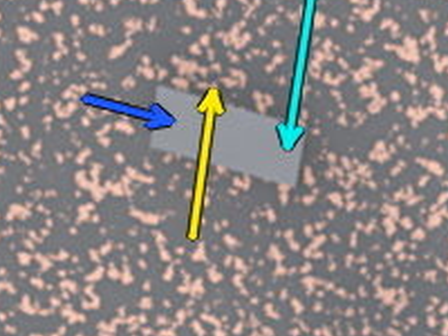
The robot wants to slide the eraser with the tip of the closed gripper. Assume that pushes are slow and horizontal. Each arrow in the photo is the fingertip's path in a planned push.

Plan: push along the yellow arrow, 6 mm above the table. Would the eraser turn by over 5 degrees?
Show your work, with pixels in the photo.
The push goes from (192, 236) to (213, 92).
In the photo, it goes mostly up.
The center of mass is at (232, 138).
The push's line passes left of the center of mass.
Pushing up, left of the center of mass, turns it clockwise.
Answer: Yes.
